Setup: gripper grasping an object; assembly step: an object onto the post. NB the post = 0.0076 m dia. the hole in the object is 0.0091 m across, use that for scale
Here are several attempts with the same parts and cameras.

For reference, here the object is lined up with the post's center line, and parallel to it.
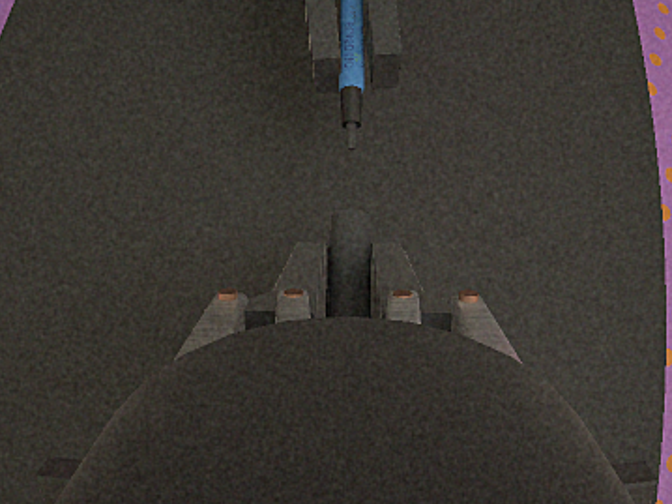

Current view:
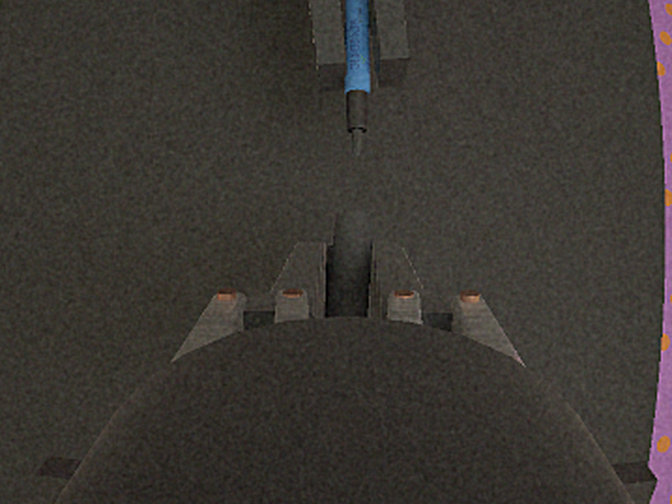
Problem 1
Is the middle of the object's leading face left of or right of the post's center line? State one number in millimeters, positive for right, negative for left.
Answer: -0.5
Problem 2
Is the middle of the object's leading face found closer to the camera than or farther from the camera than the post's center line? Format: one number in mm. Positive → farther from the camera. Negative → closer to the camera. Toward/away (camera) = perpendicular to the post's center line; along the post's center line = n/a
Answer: -1.3
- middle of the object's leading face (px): (355, 216)
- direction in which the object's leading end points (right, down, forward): [0.08, -0.96, 0.25]

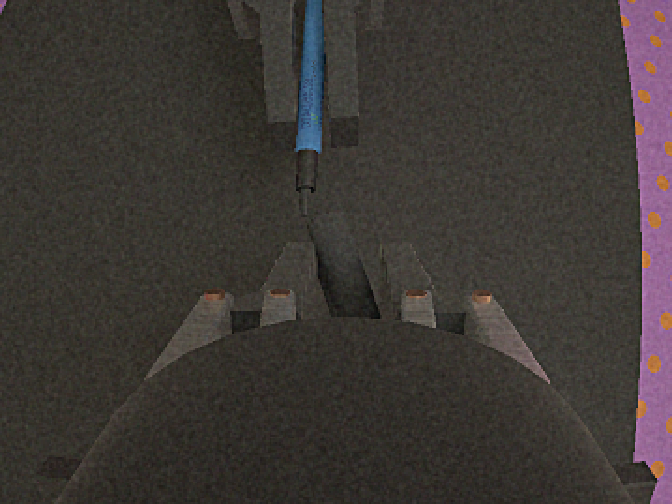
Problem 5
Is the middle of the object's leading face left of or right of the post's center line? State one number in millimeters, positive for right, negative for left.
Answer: 6.9
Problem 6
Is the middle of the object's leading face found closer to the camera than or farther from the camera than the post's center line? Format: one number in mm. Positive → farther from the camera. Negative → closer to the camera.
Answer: -4.8
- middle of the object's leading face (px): (325, 219)
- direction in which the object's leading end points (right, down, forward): [-0.32, -0.93, 0.18]

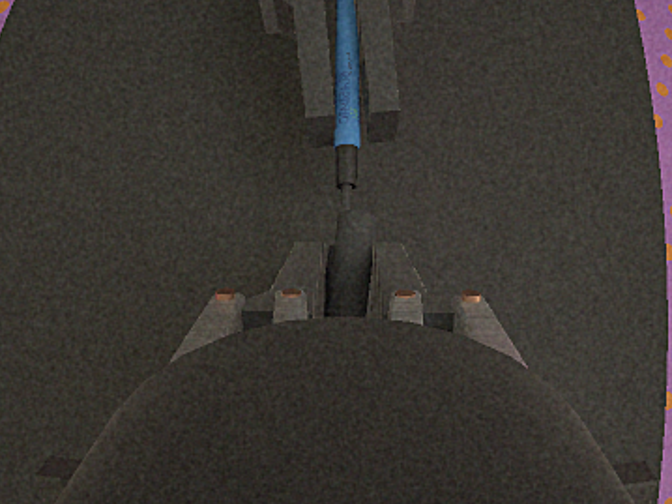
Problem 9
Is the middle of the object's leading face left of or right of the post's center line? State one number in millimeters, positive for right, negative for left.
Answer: 3.8
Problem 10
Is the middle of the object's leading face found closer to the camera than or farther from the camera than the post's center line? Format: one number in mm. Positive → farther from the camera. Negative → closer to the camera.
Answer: 1.0
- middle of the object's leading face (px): (358, 216)
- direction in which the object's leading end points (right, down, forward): [0.13, -0.97, 0.21]

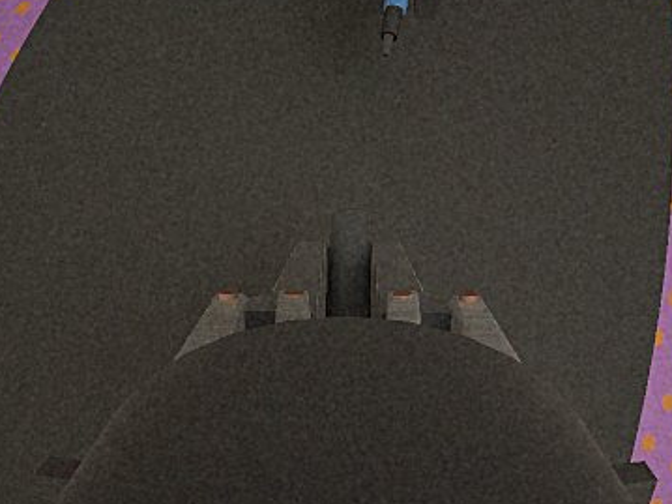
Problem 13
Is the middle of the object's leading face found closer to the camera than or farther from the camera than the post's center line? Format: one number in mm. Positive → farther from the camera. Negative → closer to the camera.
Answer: -3.4
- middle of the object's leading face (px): (350, 216)
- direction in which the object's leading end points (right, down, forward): [0.01, -0.95, 0.31]

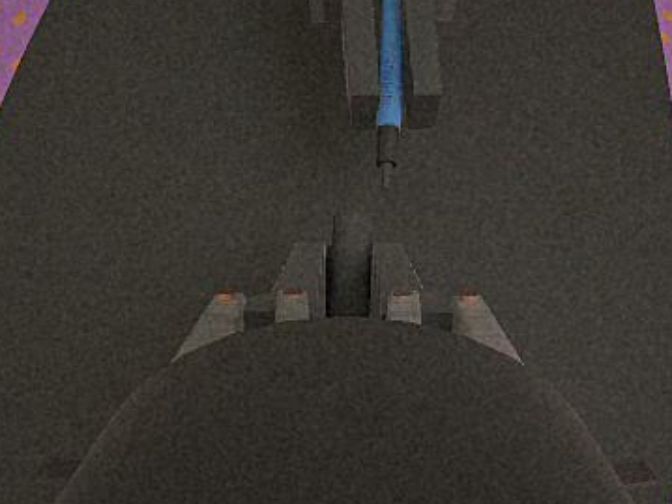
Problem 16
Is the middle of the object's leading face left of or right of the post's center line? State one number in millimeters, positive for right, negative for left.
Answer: -10.1
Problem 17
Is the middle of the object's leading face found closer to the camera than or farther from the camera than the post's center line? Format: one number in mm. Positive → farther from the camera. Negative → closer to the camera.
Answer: -0.5
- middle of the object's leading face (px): (353, 216)
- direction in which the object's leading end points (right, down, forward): [0.05, -0.98, 0.19]

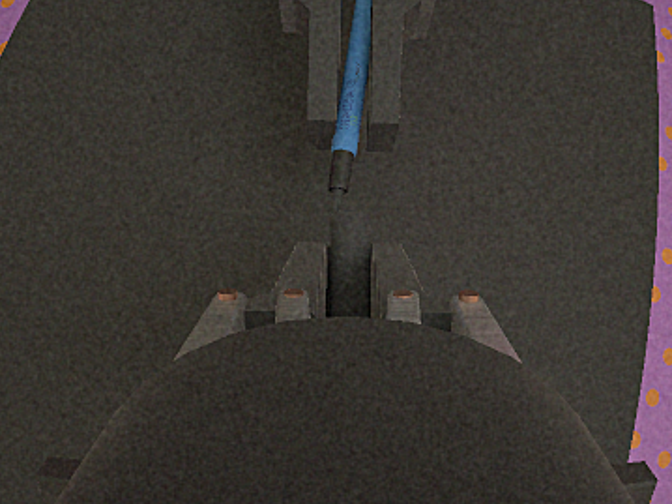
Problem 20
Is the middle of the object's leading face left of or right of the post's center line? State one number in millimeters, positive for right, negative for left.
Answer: 5.4
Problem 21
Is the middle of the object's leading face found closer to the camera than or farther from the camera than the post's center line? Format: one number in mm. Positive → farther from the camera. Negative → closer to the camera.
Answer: -5.6
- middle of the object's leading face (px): (350, 216)
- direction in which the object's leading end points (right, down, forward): [0.01, -0.98, 0.21]

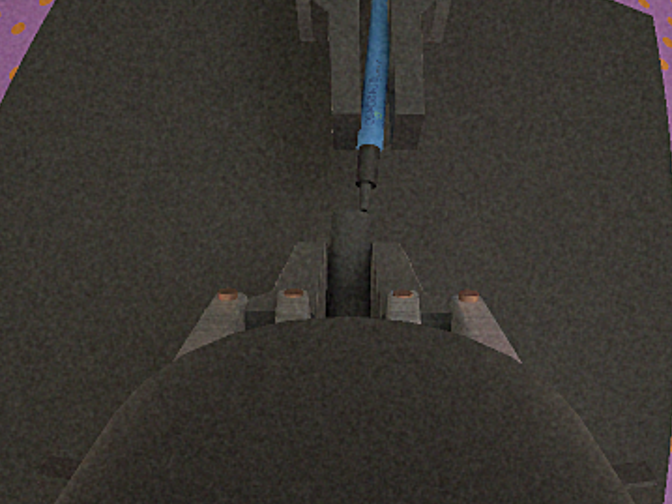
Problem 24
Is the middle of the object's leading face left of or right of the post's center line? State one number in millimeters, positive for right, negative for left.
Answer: -4.0
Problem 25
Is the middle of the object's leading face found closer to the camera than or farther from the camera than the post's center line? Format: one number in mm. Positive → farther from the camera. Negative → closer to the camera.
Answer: 0.2
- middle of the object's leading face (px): (350, 216)
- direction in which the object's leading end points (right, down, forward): [0.01, -0.98, 0.21]
